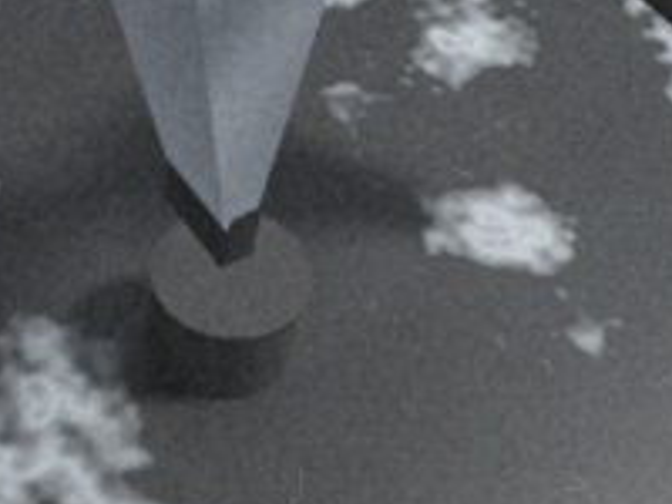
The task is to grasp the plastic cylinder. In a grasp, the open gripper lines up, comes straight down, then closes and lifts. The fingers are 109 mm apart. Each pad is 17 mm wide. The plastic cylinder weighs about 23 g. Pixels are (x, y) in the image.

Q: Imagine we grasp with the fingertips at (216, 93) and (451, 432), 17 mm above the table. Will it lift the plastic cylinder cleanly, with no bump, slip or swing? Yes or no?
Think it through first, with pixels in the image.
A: Way in: clear.
The fingers overlap it by 7 mm from their tips.
They only catch its edge, so the first finger pushes it aside.
Answer: No
